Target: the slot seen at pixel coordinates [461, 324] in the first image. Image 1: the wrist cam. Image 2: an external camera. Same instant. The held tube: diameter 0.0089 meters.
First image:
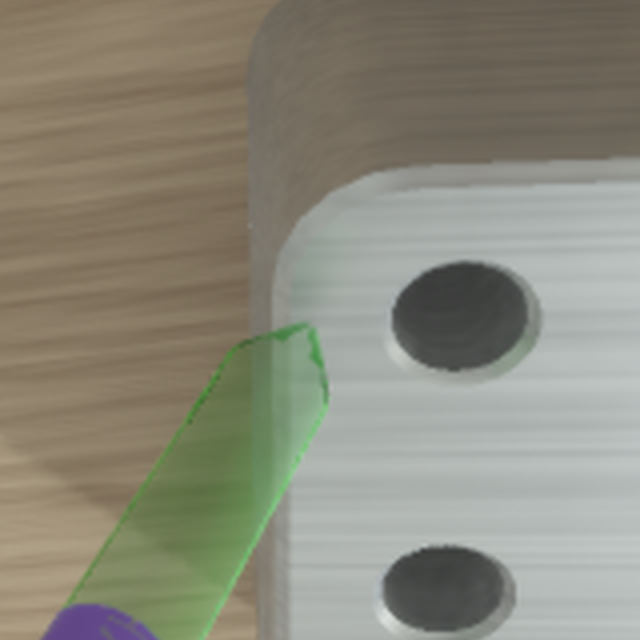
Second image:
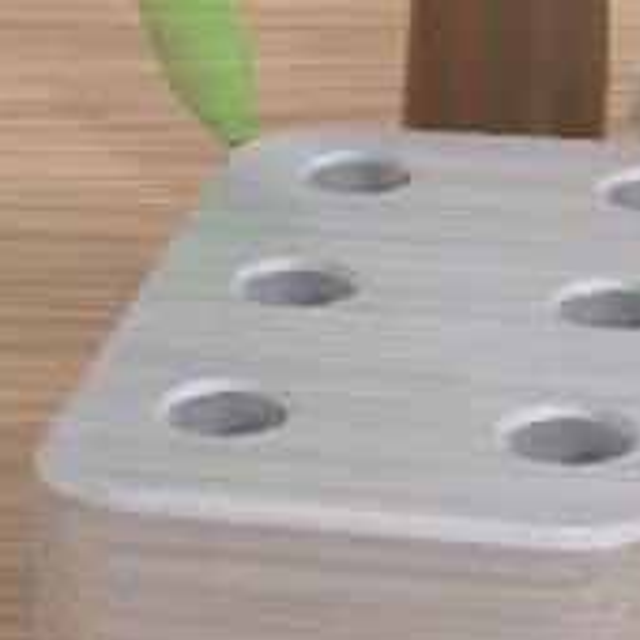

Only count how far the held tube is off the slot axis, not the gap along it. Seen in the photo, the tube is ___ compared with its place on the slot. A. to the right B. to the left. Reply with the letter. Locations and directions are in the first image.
B

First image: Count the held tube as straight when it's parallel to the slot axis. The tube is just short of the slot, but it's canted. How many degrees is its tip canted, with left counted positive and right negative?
-21°
